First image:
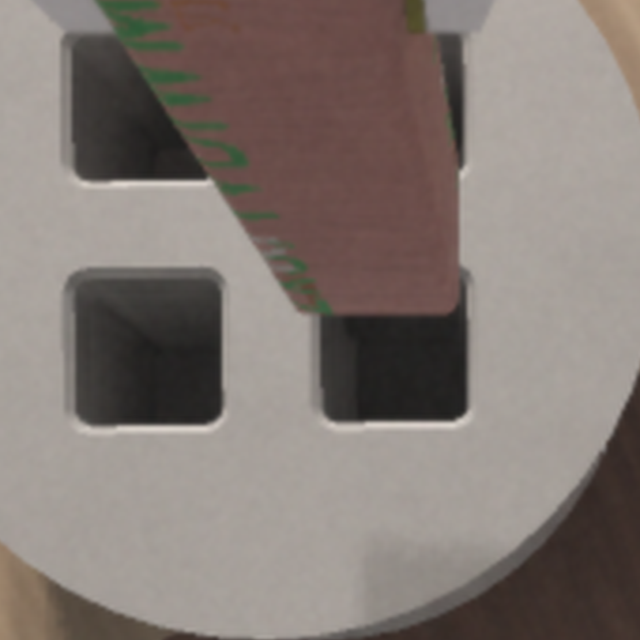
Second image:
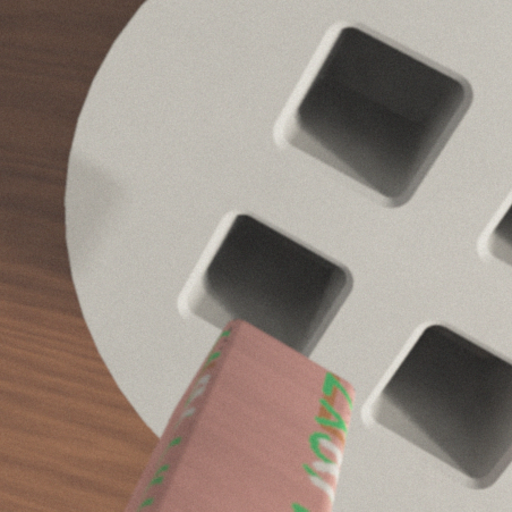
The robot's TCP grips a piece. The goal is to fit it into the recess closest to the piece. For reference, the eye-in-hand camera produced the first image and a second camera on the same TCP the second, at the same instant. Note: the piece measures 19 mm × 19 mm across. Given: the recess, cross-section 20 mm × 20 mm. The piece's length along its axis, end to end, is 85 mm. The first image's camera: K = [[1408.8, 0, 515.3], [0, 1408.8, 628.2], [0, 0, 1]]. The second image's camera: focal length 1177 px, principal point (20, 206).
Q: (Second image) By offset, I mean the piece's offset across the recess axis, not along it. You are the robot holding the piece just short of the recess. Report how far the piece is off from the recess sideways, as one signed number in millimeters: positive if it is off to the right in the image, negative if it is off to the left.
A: +7 mm

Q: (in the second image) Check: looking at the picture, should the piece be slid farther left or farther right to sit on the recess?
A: Farther left

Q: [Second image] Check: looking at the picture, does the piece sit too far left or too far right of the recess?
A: Too far right

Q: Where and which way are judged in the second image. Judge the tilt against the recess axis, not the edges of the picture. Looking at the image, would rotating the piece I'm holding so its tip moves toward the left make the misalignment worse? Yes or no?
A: Yes

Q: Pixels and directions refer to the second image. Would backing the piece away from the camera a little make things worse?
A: Yes
